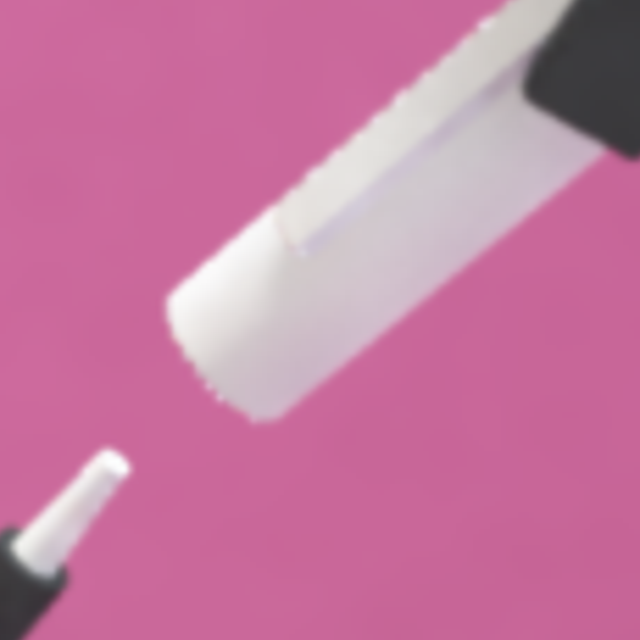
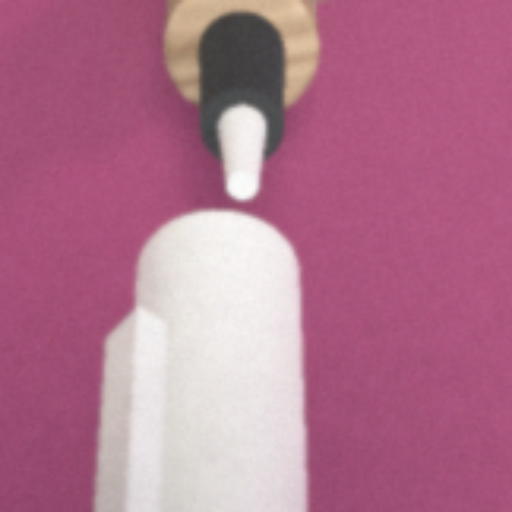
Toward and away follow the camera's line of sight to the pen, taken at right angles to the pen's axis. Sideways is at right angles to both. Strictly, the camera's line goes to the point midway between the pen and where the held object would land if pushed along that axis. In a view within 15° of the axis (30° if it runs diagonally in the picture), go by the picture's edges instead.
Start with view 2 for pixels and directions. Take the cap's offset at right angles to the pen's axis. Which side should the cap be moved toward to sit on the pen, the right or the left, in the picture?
right

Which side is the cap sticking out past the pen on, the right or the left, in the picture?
left

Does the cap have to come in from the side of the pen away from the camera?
Yes

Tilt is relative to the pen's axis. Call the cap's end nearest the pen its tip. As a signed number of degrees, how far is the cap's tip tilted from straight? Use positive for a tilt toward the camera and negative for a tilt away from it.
+10°

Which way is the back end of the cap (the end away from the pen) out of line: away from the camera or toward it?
Away from the camera

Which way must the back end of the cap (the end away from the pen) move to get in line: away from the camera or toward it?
Toward it
